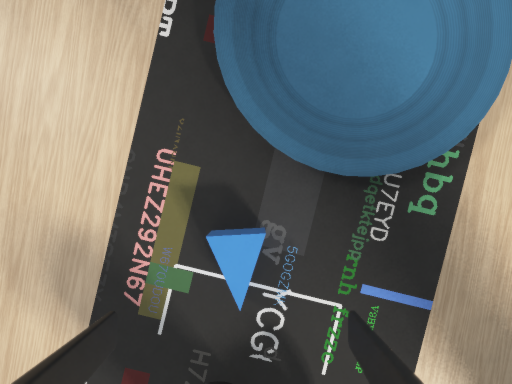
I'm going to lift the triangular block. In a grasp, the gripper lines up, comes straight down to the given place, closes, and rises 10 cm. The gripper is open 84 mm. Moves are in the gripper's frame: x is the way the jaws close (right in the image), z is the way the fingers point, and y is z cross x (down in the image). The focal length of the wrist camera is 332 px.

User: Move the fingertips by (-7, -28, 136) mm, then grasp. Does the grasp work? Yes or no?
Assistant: No

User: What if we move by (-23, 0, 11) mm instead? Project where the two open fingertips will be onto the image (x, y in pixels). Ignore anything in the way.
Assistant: (70, 316) and (282, 315)

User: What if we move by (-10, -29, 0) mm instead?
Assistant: (88, 248) and (320, 248)

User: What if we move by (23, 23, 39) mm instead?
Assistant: (198, 340) and (372, 340)

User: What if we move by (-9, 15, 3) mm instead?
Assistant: (99, 364) and (322, 364)
